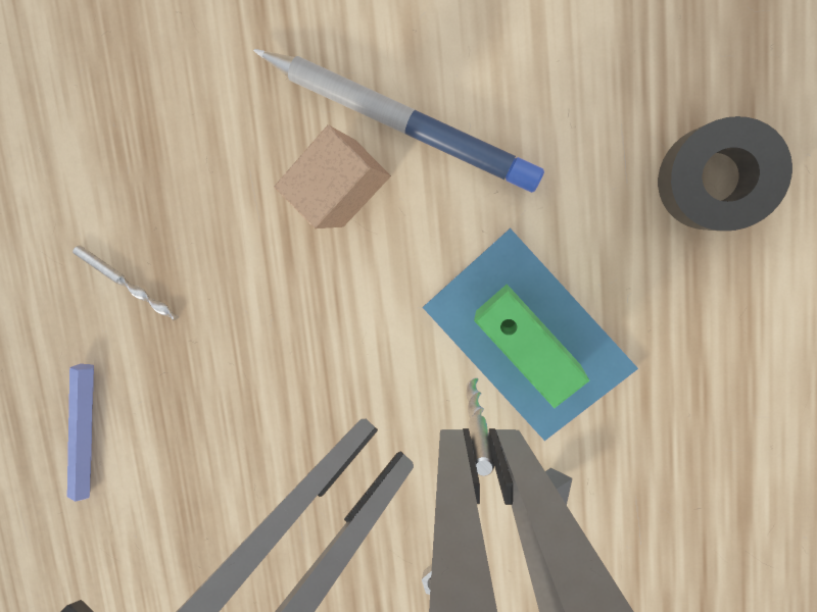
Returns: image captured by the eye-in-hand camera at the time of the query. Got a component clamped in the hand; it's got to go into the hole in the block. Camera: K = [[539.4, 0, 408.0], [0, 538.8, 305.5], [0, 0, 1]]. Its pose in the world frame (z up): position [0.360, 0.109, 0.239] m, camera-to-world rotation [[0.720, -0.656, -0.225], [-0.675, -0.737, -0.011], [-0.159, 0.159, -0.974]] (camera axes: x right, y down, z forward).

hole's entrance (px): [508, 327]
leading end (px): [472, 382]
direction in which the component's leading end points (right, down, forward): [0.07, -0.22, 0.97]
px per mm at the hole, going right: 2.6

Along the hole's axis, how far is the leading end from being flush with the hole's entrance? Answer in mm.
Unclear from nearly end-on: roughly 16 to 39 mm. A side view would help.
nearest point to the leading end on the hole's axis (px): [510, 338]
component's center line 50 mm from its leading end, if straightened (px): [464, 437]
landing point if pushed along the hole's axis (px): [474, 367]

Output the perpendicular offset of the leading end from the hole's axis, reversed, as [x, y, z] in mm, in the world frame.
[20.9, 3.4, 0.0]

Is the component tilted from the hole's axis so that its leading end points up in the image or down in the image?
up

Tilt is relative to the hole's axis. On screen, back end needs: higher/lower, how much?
Higher, 3.5°

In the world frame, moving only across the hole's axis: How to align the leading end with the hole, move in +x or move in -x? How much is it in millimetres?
+x, 20.9 mm

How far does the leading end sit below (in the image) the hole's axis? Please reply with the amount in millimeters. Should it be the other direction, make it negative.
16.8

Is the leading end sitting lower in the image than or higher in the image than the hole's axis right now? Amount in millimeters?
lower, 16.8 mm

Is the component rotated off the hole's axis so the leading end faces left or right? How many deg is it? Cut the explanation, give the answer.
left, 5.3 degrees

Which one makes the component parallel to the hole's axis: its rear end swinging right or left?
left

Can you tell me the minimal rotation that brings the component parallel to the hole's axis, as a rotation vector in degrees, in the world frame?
[-6, -1, 0]

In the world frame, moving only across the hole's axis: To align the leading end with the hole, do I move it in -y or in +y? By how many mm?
+y, 3.4 mm

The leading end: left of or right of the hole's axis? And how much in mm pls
left, 13.0 mm

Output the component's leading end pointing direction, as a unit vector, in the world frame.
[-0.03, 0.11, -0.99]
